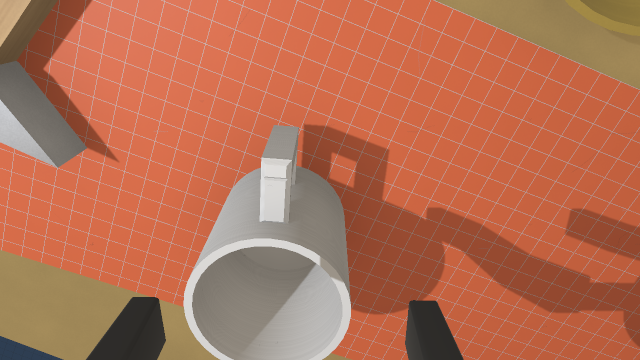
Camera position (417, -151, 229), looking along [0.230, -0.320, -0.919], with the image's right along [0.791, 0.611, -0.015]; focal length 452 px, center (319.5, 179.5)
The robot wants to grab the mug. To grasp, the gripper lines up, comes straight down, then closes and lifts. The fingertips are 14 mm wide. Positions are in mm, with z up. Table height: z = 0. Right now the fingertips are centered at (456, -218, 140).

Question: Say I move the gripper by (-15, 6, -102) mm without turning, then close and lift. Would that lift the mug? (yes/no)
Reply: yes

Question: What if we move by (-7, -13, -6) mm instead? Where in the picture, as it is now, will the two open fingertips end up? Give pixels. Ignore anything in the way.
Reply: (124, 321) and (351, 324)
